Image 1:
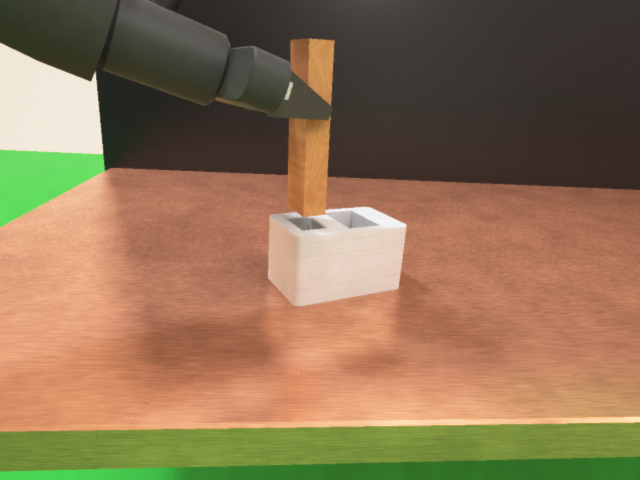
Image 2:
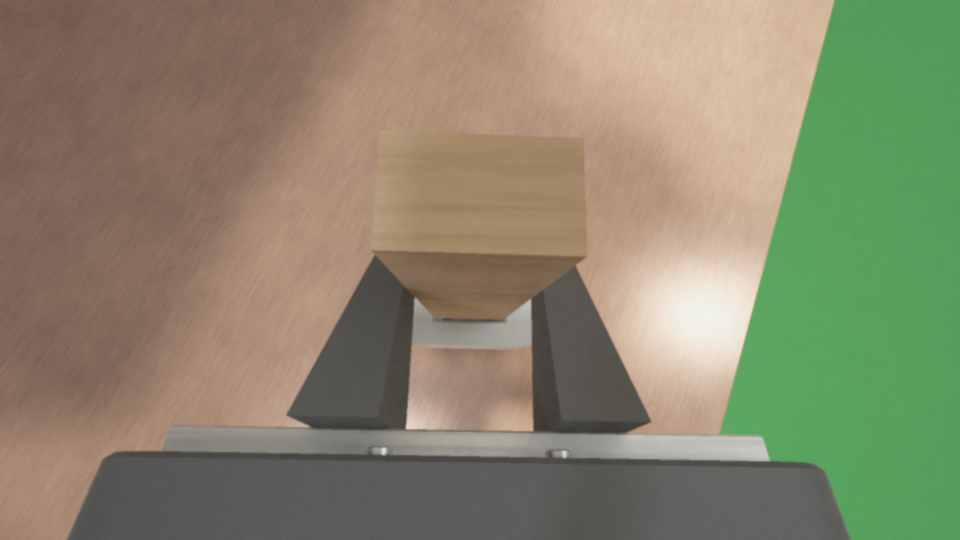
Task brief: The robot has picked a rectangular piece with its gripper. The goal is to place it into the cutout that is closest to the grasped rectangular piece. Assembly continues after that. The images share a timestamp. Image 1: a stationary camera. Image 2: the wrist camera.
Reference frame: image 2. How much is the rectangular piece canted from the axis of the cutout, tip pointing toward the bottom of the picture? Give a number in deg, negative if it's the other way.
-2
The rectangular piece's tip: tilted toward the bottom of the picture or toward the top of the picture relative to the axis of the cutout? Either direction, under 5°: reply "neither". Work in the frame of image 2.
neither
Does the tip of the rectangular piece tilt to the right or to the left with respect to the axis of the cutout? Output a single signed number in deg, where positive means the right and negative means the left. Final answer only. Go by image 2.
-1
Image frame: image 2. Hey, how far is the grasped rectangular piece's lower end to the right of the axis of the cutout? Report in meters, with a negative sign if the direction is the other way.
-0.0003
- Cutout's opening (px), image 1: (306, 222)
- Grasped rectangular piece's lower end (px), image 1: (305, 210)
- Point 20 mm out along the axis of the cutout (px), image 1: (307, 200)
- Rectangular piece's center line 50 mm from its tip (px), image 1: (307, 151)
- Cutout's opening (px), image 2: (470, 299)
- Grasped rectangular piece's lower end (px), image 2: (469, 297)
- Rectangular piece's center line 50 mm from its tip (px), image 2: (471, 280)
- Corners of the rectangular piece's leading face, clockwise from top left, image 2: (436, 276), (504, 278), (503, 319), (434, 317)
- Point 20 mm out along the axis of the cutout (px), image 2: (470, 293)
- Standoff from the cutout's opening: 0.0111 m
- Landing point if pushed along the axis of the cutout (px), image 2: (469, 301)
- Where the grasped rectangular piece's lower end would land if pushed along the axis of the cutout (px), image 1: (305, 222)
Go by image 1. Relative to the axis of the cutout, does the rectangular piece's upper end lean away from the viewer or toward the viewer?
Toward
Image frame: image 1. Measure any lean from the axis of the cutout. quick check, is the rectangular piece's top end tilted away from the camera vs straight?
no
